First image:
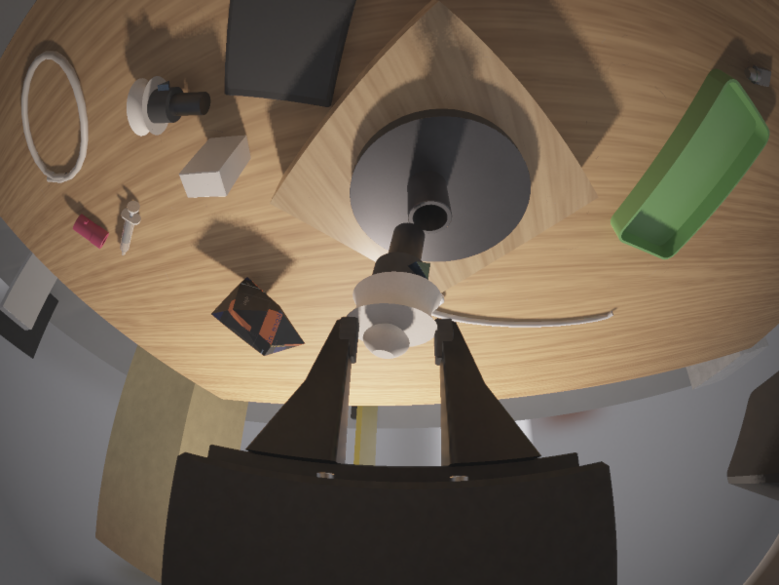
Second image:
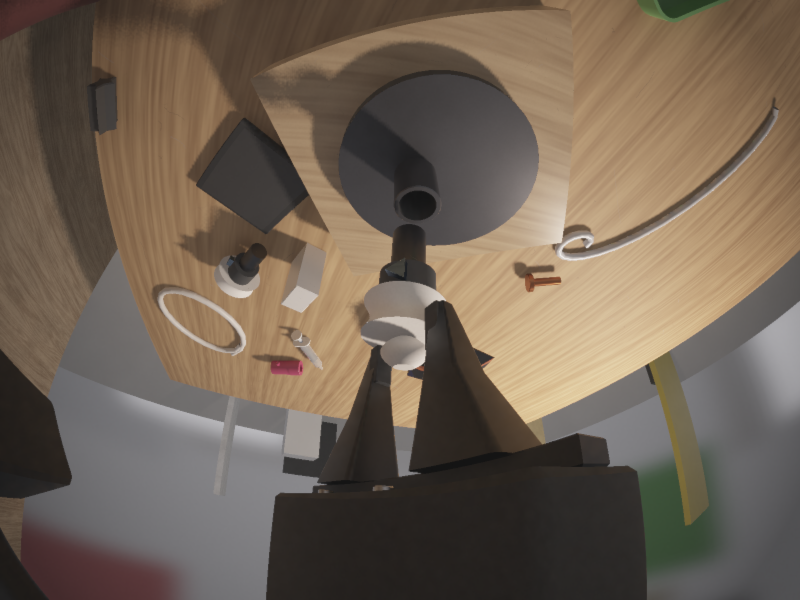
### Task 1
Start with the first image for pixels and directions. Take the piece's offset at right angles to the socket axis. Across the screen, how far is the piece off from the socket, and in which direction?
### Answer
10.3 mm to the left
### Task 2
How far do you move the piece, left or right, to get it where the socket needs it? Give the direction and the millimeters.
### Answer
10.3 mm right
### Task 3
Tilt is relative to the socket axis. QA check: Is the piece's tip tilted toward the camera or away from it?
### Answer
The tip is tilted 2° toward the camera.
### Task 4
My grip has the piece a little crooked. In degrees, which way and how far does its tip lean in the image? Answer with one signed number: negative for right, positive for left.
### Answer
-10°
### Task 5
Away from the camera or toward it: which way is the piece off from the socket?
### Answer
away
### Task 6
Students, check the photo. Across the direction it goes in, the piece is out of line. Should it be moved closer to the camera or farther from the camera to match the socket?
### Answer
Closer
